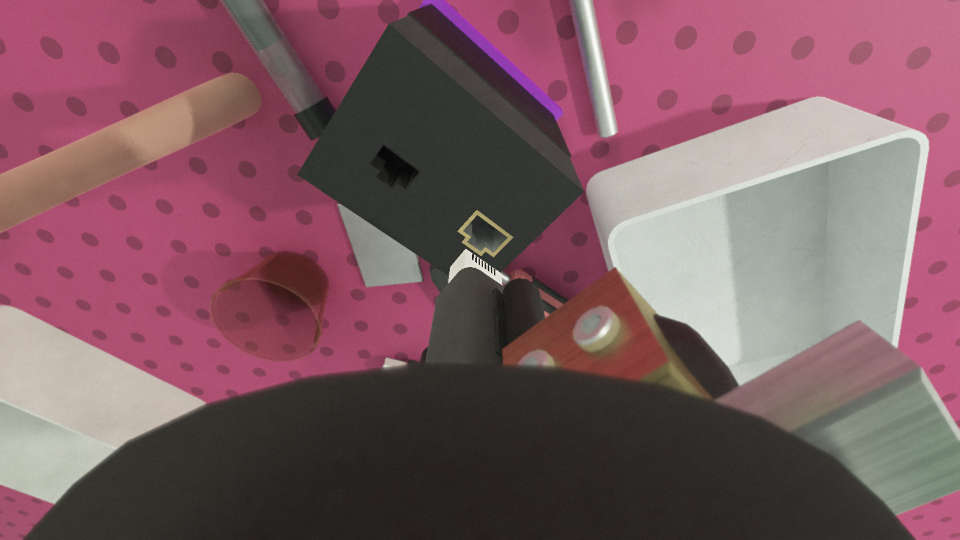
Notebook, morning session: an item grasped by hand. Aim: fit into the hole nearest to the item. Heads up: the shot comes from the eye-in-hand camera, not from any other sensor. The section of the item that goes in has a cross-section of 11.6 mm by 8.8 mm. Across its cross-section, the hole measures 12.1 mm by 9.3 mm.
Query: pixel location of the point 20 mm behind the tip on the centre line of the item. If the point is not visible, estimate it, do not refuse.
x=474, y=312
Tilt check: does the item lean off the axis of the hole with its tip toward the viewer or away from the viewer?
away
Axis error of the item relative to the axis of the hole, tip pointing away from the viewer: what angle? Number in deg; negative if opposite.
5.8
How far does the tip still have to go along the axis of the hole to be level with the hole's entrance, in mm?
22.4 mm
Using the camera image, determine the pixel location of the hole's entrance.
x=485, y=234
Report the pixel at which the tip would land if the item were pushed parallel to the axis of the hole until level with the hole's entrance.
x=478, y=228
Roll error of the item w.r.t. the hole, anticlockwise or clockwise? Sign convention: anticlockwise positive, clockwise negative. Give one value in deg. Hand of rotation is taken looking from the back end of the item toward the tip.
1.5
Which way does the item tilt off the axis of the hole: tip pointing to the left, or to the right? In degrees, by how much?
1.3° left
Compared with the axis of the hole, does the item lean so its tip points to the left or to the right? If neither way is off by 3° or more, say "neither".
neither
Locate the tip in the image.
x=475, y=269
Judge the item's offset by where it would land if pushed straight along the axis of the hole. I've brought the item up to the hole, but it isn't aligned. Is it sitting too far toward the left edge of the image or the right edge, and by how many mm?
The left edge, 2.2 mm
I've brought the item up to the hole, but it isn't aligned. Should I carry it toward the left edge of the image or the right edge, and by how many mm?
The right edge, 2.2 mm
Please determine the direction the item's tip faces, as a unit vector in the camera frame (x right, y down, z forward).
[0.00, -0.47, 0.88]
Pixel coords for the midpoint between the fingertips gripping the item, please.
x=478, y=322
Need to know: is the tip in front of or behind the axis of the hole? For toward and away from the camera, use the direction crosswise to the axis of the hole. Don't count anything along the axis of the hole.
in front
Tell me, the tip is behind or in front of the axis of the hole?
in front
